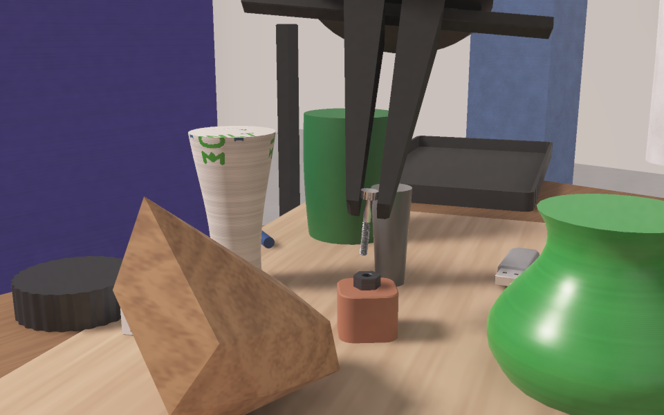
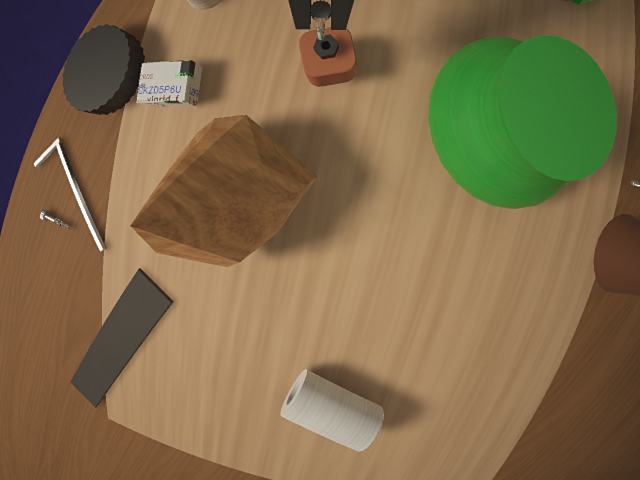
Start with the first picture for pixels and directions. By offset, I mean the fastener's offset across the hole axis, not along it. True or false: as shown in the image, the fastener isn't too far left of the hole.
False
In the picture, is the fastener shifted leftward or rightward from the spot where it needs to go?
It's shifted leftward.
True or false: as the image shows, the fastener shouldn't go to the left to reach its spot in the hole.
True
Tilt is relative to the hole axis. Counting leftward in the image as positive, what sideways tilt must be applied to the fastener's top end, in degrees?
5°
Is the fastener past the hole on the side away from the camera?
Yes
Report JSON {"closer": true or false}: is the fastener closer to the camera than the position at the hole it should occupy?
{"closer": false}
